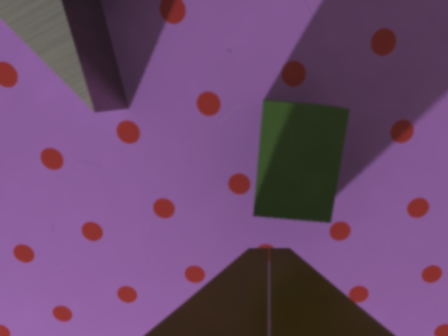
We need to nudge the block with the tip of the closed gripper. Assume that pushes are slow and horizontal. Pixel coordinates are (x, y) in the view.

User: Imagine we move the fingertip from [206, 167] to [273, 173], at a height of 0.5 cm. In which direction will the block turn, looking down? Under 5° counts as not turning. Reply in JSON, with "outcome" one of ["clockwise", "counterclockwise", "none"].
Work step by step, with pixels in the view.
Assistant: In the view, it goes mostly right.
The center of mass is at [295, 156].
The push's line passes below the center of mass.
Pushing right, below the center of mass, turns it counterclockwise.
Answer: {"outcome": "counterclockwise"}
